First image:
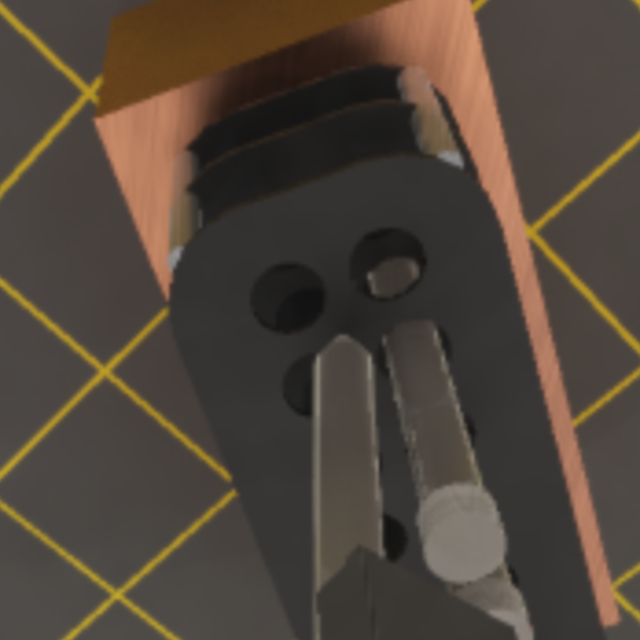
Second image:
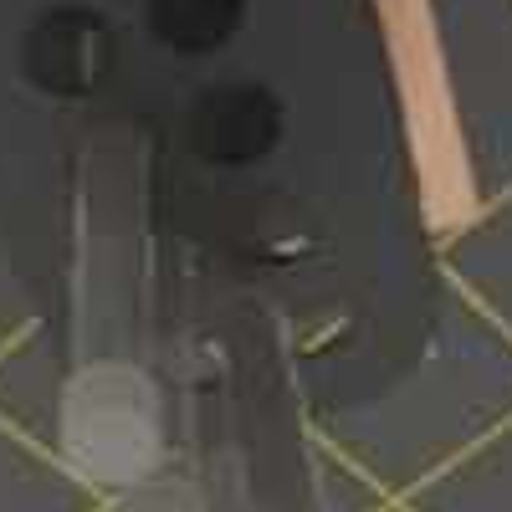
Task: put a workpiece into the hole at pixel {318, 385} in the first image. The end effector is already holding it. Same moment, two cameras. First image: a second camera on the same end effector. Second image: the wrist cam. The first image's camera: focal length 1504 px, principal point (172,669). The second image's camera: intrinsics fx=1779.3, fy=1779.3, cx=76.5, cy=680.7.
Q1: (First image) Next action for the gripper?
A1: Tilt the workpiece's rear end 4 deg right and 3 deg towards the camera, pivoting on its tip. Shift the workpiece 5 mm left and 8 mm away from the camera. Then guide it straight in.
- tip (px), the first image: (342,340)
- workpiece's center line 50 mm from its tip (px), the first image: (348,535)
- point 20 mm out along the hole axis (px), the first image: (327,449)
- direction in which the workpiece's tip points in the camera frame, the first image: [0.07, -0.65, 0.76]
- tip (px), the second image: (242,293)
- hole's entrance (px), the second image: (270,228)
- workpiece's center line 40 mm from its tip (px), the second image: (281,481)
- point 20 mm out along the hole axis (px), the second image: (280,321)
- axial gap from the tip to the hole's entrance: 2 mm
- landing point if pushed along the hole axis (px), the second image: (242,285)
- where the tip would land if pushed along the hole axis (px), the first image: (341,335)
